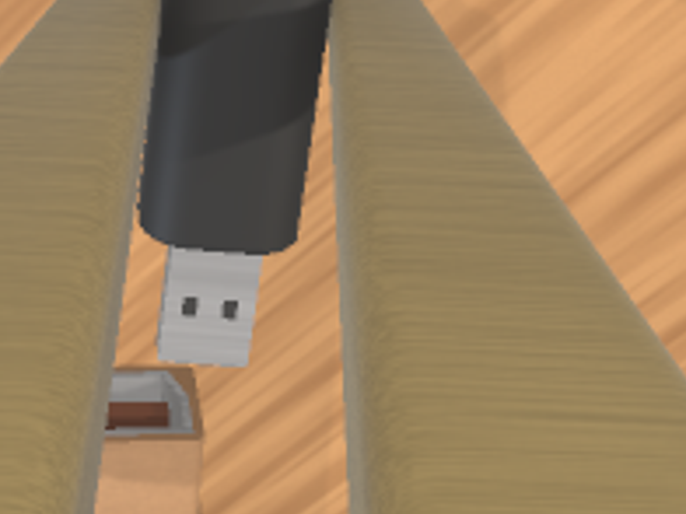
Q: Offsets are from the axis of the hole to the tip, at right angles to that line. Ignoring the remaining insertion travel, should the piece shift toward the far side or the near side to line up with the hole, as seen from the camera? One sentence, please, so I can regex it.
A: It should shift toward the near side.
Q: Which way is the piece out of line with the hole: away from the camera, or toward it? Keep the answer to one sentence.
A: It is out of line away from the camera.
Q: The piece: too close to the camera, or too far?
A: Too far
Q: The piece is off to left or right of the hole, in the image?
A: Right
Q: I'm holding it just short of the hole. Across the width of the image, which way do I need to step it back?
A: To the left.
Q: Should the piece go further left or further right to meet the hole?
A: left
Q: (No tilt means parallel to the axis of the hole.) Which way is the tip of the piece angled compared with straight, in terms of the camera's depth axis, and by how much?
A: Toward the camera, 8°
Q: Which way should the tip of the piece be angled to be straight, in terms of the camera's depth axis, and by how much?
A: Away from the camera, 8°
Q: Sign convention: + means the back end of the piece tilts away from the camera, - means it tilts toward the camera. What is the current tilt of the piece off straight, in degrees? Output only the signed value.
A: +8
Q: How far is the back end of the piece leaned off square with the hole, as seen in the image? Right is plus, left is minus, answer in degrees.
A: 3°
